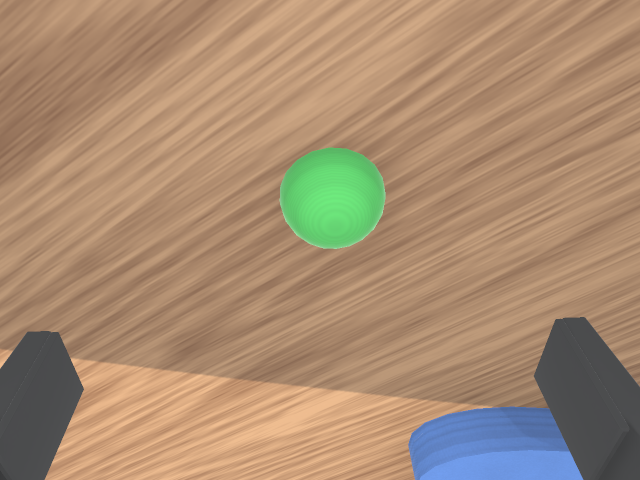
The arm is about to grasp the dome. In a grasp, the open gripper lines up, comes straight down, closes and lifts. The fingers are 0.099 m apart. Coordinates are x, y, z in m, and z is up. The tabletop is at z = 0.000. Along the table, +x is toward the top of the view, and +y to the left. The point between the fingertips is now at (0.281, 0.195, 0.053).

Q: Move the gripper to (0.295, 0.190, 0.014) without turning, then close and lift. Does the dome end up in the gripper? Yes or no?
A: No
